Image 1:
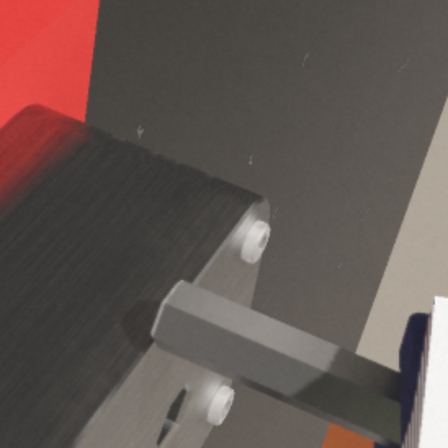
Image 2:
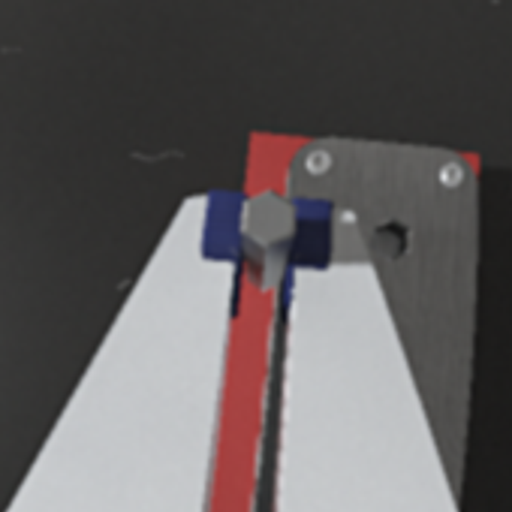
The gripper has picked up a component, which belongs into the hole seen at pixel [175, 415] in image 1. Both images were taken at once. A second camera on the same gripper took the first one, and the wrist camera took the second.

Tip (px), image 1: x=166, y=312
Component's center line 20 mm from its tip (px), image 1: x=376, y=402
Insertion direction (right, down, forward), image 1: [-0.92, -0.36, 0.14]
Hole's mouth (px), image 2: x=392, y=239
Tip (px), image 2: x=264, y=273
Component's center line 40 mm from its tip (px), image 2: x=268, y=227
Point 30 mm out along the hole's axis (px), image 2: x=435, y=197
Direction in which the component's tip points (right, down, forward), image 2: [0.01, 0.33, 0.94]
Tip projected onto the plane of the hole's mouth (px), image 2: x=264, y=273
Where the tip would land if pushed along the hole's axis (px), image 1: x=164, y=311

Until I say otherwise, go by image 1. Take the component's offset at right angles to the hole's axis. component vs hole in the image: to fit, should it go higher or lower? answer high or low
low

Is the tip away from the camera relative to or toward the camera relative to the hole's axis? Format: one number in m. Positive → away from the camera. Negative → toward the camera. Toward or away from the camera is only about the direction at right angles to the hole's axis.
-0.0217

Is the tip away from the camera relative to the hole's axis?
No

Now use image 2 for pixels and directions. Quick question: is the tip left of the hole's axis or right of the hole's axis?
Left

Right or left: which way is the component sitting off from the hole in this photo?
left
